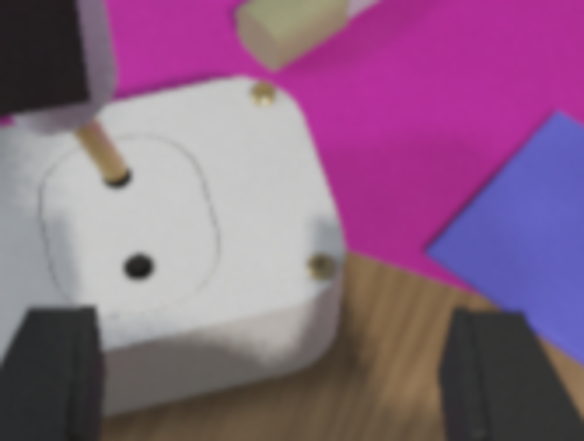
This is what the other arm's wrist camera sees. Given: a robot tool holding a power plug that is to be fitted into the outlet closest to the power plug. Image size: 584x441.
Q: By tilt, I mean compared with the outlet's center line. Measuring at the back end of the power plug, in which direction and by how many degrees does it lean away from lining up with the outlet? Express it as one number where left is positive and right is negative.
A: +14.2°

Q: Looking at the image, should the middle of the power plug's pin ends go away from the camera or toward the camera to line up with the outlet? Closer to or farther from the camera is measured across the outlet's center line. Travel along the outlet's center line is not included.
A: toward

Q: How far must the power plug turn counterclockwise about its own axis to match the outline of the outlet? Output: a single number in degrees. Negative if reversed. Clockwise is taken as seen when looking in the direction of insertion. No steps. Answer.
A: 2.5

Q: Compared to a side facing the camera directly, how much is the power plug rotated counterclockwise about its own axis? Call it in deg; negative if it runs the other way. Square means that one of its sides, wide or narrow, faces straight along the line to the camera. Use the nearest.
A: -17.6

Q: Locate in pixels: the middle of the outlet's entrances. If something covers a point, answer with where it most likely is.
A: (128, 220)

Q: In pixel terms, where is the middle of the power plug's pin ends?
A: (106, 121)

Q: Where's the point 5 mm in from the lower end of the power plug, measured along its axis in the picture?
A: (93, 102)

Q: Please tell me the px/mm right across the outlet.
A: 5.9

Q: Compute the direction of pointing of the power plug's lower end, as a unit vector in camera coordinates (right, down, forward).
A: [0.28, 0.45, 0.85]

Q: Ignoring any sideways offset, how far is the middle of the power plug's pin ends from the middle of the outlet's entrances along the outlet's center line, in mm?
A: 23 mm

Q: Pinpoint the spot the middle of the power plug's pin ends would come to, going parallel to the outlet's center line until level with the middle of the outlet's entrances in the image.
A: (123, 203)

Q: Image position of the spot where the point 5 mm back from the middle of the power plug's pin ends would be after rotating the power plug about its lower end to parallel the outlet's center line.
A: (101, 101)
